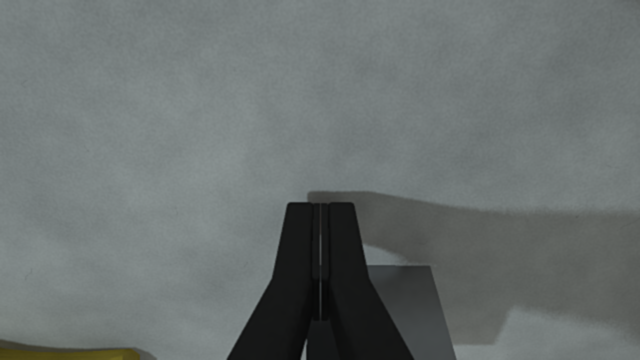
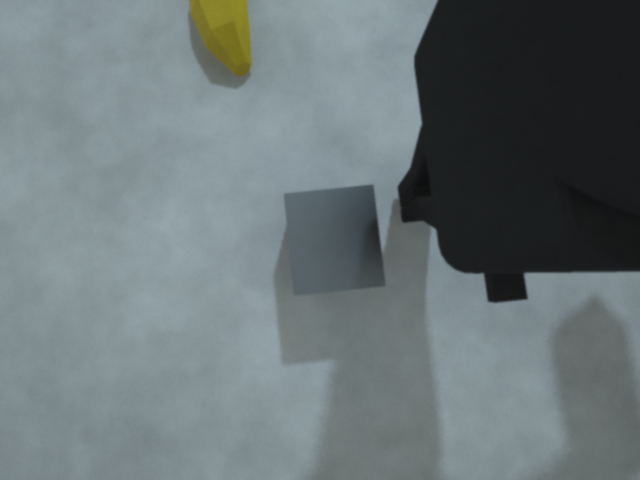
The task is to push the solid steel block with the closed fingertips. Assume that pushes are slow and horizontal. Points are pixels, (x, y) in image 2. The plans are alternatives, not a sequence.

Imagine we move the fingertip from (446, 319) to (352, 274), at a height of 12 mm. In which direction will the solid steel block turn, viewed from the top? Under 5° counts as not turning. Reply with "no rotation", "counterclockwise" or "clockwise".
clockwise

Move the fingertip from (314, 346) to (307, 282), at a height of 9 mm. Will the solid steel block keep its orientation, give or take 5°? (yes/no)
no

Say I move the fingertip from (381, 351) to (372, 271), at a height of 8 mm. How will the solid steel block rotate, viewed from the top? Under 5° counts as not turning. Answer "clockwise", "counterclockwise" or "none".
counterclockwise

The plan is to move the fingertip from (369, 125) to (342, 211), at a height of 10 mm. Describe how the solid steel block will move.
It slides along with almost no turn.

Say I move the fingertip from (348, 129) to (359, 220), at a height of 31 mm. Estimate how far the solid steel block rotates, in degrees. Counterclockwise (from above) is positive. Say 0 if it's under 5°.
-17

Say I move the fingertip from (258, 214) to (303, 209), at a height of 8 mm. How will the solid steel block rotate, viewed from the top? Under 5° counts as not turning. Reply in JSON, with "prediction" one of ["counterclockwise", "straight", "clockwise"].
{"prediction": "clockwise"}
